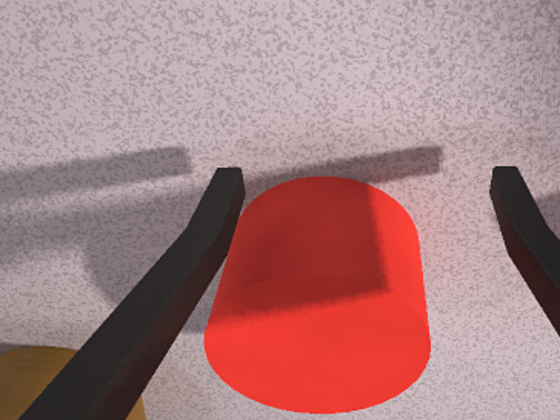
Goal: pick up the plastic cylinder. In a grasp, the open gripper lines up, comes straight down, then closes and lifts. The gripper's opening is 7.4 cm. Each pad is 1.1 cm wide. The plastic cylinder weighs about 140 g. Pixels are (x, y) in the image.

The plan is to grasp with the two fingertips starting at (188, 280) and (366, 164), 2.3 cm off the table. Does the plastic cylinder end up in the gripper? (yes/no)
no
